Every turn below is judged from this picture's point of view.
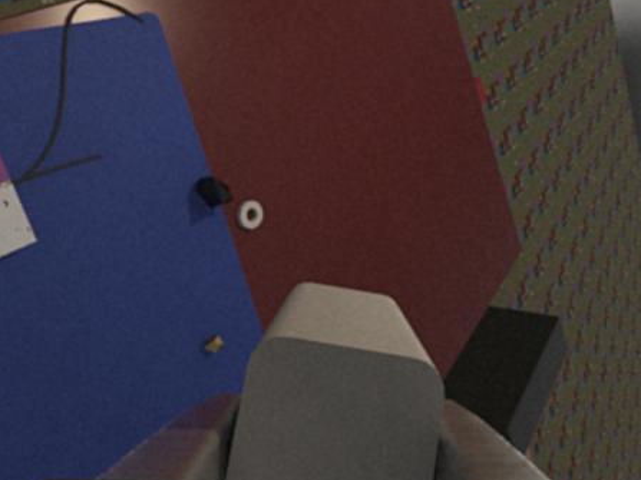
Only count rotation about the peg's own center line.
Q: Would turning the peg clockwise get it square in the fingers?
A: No
